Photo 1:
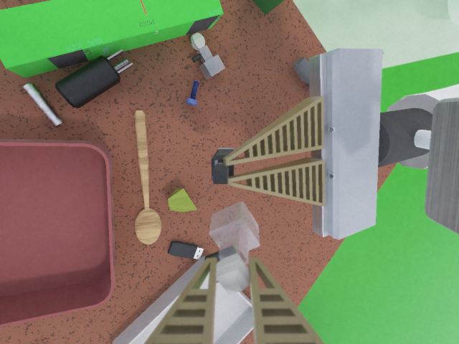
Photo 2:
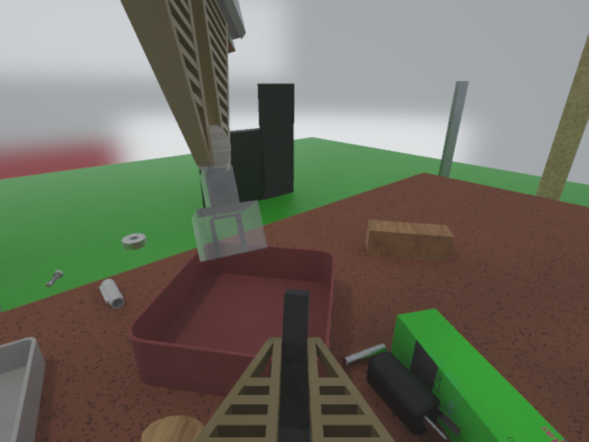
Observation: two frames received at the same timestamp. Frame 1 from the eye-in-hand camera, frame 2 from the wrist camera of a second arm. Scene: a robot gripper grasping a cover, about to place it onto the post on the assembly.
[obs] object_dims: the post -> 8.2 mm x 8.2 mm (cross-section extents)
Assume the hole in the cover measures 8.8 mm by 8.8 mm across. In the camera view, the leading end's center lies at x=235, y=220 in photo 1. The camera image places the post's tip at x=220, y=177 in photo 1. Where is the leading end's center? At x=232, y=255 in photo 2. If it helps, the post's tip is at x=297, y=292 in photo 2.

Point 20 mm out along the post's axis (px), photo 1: x=217, y=186
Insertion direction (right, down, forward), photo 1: [0.03, -0.19, 0.98]
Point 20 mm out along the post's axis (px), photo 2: x=300, y=233
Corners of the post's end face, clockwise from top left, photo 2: x=286, y=289, x=310, y=290, x=308, y=295, x=284, y=293
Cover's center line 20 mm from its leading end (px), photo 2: x=220, y=194
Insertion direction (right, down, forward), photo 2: [-0.05, 1.00, -0.01]
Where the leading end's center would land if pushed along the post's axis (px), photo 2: x=230, y=293
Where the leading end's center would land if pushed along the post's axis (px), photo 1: x=235, y=212
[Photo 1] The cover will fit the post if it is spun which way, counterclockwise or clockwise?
clockwise
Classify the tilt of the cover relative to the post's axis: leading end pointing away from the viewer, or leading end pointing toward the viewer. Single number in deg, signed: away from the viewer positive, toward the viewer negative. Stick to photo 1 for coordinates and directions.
-15
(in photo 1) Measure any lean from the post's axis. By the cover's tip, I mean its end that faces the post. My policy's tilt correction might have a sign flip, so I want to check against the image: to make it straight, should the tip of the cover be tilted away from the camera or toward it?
The tip should be tilted away from the camera.
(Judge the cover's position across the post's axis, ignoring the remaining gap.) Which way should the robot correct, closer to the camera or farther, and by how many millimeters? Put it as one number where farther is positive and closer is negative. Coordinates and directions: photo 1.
-19.6 mm
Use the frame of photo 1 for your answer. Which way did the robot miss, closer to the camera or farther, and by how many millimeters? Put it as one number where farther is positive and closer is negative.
+19.6 mm
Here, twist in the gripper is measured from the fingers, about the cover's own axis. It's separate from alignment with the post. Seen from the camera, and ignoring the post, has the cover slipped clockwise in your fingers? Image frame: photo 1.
No
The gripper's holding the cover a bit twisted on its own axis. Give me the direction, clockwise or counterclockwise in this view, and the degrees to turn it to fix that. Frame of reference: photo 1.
Clockwise, 29°
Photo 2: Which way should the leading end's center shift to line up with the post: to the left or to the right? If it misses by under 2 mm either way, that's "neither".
Right
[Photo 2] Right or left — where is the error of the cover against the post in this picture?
Left
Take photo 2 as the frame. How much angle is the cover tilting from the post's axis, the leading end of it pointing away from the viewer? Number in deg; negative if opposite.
-4
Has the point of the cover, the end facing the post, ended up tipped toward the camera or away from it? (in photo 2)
Toward the camera
